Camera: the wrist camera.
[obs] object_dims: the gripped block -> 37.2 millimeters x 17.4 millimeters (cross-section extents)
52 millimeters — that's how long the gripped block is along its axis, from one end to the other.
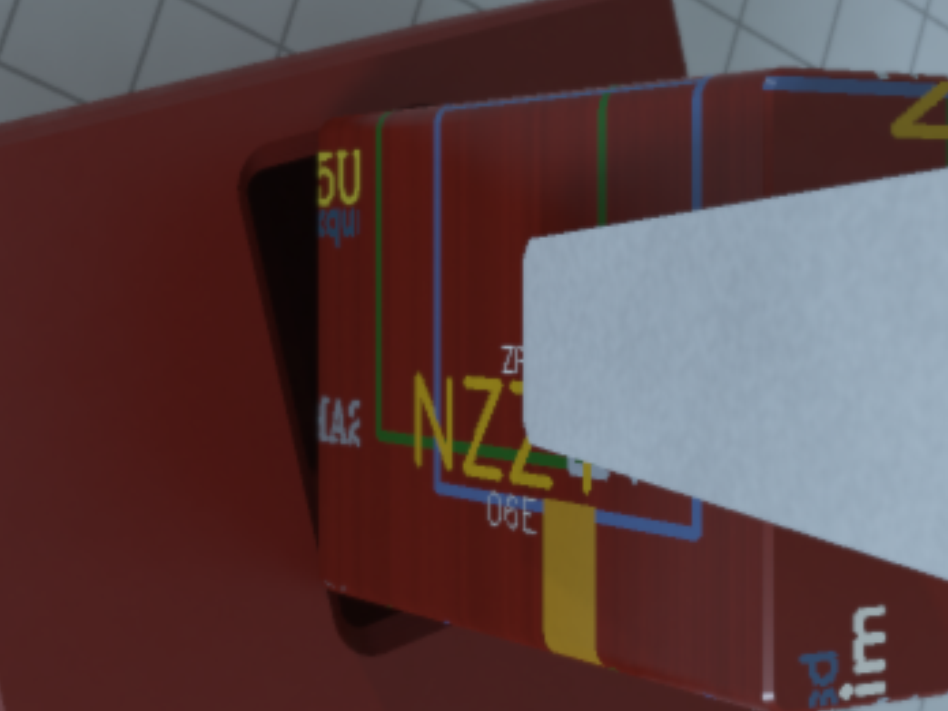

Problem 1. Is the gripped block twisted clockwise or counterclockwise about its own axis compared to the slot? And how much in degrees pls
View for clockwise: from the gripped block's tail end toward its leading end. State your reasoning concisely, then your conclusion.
Across its leading end, its midline runs from (410, 578) to (410, 125)
Matched to the slot, that would run from (456, 567) to (363, 130)
So it's rolled about 14° clockwise
Answer: clockwise, 14°

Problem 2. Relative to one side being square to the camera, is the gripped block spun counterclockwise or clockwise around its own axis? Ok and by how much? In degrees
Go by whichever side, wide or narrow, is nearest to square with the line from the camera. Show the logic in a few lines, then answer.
Across its leading end, its midline runs from (410, 578) to (410, 125)
Square to the camera, that would run from (393, 578) to (427, 127)
So it's rolled about 5° counterclockwise
Answer: counterclockwise, 5°

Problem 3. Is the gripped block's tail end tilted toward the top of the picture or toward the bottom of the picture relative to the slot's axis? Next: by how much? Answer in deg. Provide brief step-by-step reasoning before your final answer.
Leading end at (410, 351)
10 mm back along its center line: (479, 357)
If it were straight, that would be at (485, 353)
The difference has a component of 3.5 px toward the bottom of the picture
At about 13.13 px/mm, that's 3.5 / 13.13 = 0.3 mm
Its tail end leans asin(0.3 / 10) = 2° that way, so its leading end points toward the top of the picture
Answer: down, 2°

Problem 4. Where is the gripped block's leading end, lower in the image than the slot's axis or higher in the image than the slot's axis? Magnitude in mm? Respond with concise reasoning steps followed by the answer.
Leading end at (410, 351), slot at (400, 376)
Gap along the axis ≈ 1.0 mm
Pushed straight in, it lands at (403, 351)
Its miss has a component of 25.0 px toward the top of the picture
Scale that way ≈ 12.41 px/mm
Offset = 25.0 / 12.41 = 2.0 mm
Answer: higher, 2.0 mm
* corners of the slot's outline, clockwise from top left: (254, 172), (439, 123), (535, 565), (359, 637)
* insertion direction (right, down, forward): [-0.52, 0.02, 0.86]
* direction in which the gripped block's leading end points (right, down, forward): [-0.47, 0.00, 0.88]
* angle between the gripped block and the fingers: 0°
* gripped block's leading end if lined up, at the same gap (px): (407, 376)
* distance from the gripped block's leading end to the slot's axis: 2.0 mm
